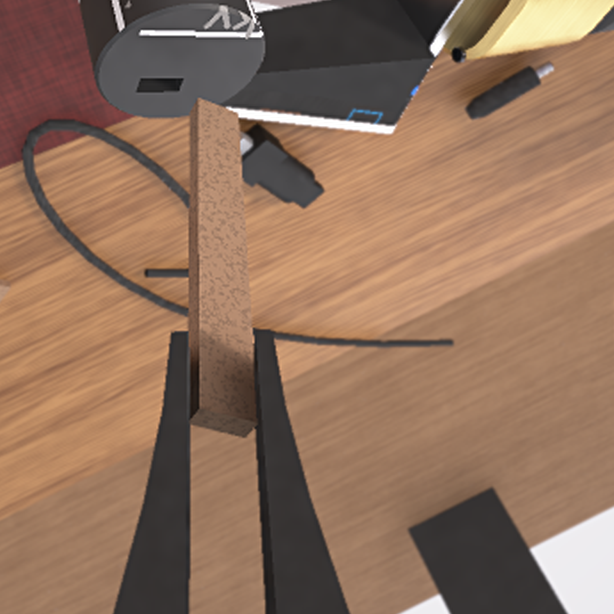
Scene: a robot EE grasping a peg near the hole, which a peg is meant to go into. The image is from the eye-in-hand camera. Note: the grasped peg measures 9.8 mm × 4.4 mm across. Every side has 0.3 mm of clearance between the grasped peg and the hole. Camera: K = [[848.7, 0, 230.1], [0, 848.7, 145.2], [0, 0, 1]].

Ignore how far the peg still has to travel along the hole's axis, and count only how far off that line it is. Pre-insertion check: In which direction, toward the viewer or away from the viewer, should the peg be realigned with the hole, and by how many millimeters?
Away from the viewer, 1.7 mm
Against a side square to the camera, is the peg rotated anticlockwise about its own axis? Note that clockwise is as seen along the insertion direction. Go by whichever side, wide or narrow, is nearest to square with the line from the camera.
no
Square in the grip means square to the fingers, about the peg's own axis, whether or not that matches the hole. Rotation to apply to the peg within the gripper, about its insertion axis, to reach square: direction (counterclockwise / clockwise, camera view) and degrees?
counterclockwise, 26°
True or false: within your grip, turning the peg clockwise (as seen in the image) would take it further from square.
True
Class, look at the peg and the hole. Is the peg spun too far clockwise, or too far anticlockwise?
clockwise
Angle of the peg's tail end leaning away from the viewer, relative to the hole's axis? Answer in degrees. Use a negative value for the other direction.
-19
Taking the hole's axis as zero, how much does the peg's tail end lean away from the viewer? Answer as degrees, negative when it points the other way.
-19
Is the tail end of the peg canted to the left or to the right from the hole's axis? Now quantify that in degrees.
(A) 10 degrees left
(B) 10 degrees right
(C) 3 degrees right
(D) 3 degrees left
A
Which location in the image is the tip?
(214, 112)
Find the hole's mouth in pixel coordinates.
(159, 85)
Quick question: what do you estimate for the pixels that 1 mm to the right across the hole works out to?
4.3
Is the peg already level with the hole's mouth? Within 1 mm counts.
no
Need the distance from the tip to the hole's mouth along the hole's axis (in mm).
12.7 mm
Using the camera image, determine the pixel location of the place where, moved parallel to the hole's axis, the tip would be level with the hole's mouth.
(201, 69)
